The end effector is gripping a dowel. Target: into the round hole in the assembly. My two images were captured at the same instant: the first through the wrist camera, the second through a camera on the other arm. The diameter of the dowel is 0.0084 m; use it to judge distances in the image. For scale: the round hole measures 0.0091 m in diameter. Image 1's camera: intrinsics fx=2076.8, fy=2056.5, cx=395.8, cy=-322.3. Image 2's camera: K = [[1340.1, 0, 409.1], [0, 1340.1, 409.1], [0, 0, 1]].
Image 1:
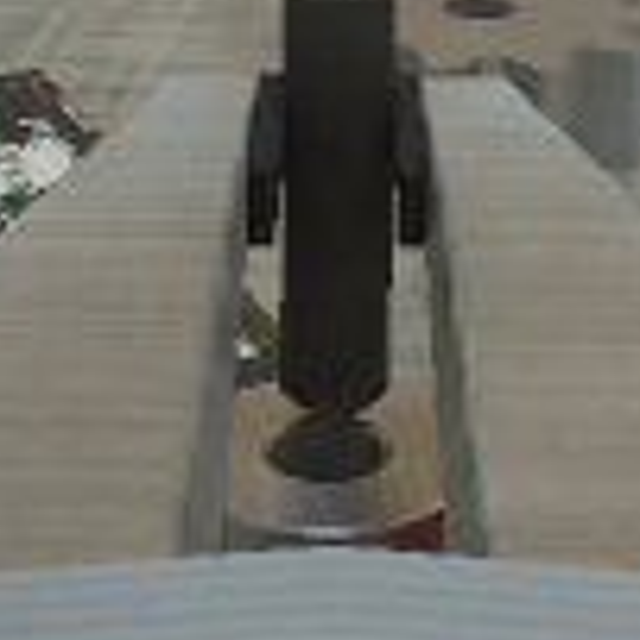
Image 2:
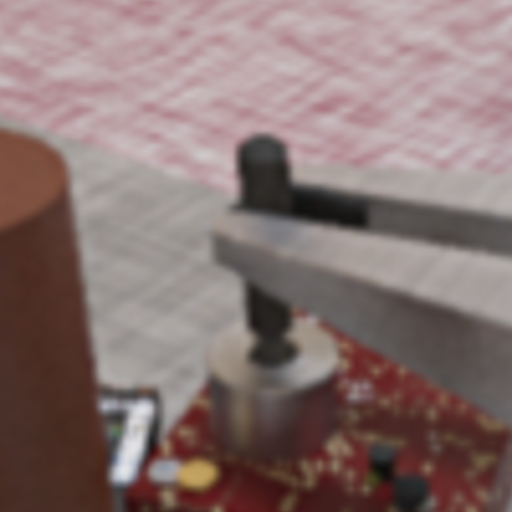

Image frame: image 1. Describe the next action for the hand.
Shift the dowel 0.5 mm toward the camera. Then slide it straight in.
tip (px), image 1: (334, 401)
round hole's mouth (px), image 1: (326, 447)
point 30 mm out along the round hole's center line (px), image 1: (335, 75)
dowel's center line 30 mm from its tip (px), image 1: (339, 27)
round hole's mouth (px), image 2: (272, 351)
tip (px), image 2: (270, 331)
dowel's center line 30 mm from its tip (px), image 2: (263, 170)
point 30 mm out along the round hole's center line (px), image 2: (266, 191)
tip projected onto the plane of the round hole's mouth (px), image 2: (271, 349)
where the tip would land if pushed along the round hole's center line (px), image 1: (333, 443)
